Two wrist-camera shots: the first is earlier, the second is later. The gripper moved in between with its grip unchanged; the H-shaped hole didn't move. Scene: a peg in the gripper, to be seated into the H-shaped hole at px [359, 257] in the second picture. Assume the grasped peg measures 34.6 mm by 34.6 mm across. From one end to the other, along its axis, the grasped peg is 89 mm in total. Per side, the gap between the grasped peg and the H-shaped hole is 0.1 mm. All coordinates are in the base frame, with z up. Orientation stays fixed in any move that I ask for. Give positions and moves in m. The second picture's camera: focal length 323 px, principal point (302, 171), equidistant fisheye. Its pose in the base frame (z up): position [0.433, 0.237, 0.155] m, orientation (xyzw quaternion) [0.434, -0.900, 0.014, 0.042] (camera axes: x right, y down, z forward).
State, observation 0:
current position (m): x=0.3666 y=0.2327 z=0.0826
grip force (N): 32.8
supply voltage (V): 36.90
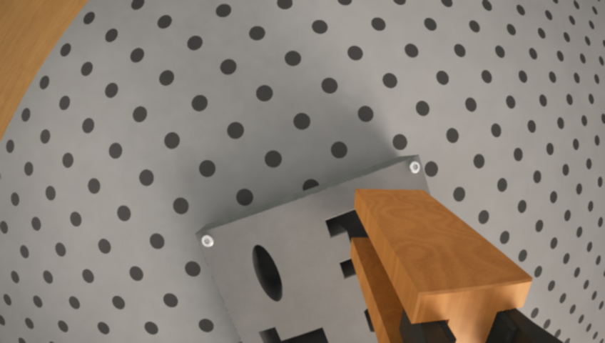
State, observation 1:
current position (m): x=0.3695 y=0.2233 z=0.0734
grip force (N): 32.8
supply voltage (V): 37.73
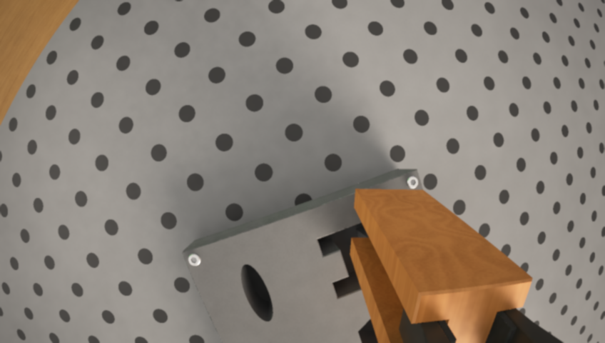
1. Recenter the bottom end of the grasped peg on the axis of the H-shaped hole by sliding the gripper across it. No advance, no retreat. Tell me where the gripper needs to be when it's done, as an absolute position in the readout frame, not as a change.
x=0.3614 y=0.2448 z=0.0734
